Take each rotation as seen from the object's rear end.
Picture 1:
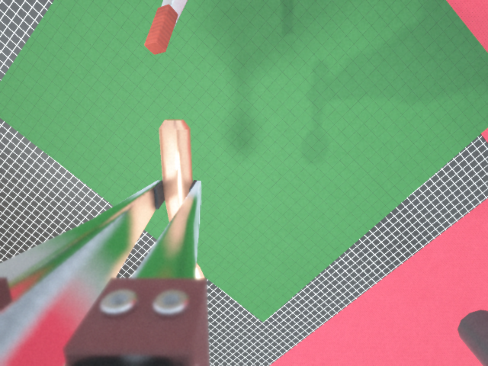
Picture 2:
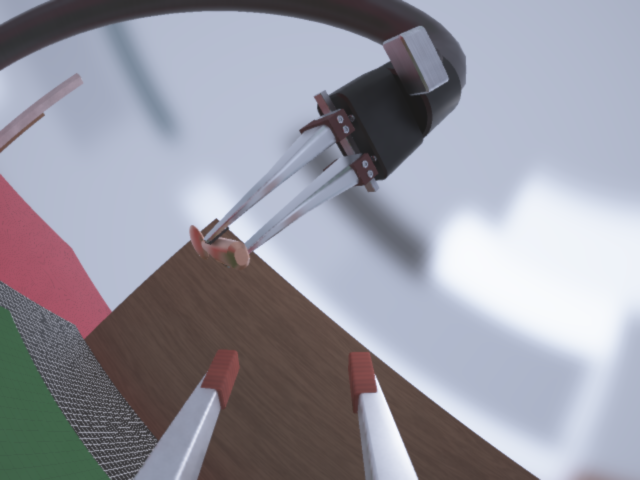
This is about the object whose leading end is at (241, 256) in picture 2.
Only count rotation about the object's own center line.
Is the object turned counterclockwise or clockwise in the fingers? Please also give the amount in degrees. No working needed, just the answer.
counterclockwise, 18.2°
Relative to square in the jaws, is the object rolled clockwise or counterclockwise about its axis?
counterclockwise
